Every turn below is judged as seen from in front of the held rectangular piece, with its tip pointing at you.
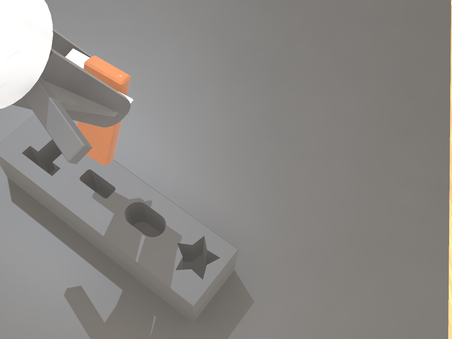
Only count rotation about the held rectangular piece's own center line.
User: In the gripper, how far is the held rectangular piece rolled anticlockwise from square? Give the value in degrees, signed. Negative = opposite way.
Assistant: -25
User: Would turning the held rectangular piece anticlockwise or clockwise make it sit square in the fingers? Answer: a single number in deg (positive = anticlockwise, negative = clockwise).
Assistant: 25
